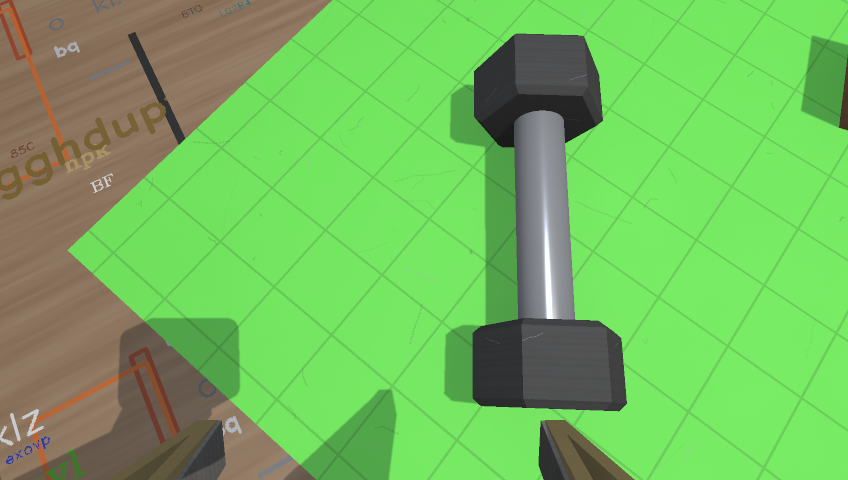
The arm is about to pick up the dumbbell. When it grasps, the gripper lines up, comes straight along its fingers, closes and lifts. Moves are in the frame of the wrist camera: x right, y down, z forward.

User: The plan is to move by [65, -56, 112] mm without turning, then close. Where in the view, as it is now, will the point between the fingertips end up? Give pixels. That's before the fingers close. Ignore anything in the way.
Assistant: [545, 222]

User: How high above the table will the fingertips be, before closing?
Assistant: 29 mm

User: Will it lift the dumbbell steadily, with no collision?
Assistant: Yes.

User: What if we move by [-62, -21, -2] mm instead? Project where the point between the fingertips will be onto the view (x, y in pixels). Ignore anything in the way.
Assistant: [112, 353]

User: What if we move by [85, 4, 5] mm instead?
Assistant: [728, 448]

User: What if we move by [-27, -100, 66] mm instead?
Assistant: [322, 97]

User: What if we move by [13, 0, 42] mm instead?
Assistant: [434, 389]

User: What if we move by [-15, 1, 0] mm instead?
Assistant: [316, 447]
